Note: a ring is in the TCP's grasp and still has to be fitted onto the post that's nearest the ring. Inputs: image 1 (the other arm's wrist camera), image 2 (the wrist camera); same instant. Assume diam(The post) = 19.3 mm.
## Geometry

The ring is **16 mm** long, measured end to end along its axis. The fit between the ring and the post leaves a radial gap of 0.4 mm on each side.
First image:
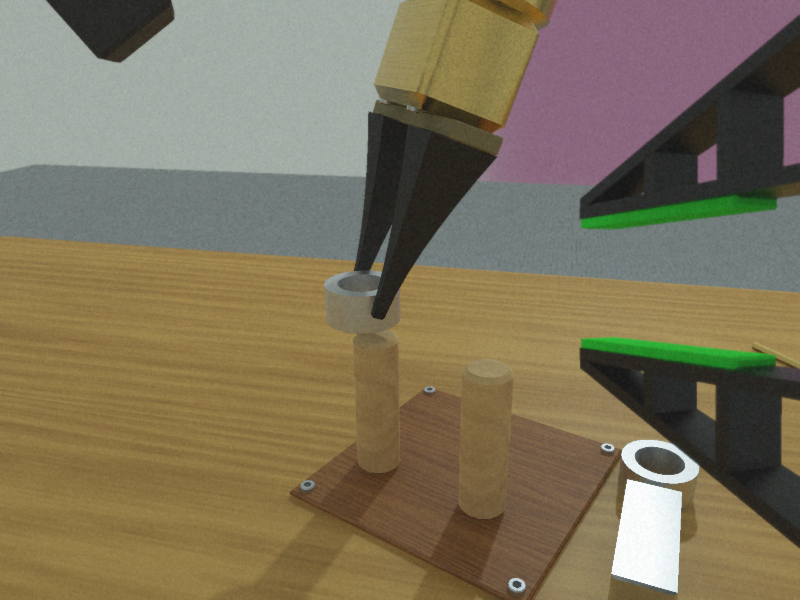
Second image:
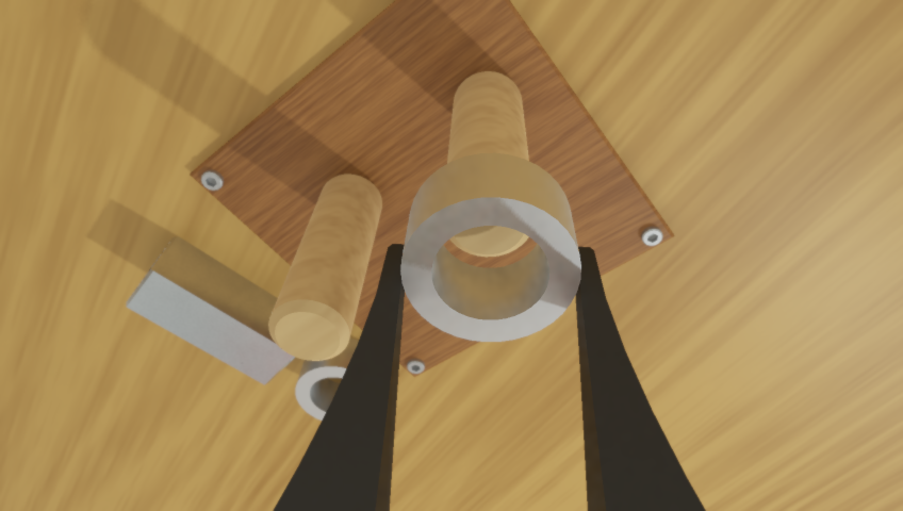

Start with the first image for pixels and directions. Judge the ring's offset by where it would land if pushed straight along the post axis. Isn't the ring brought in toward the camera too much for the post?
Yes

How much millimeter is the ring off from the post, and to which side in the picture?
4.8 mm to the left

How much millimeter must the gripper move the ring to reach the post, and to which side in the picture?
4.8 mm to the right

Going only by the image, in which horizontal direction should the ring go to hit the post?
Rightward
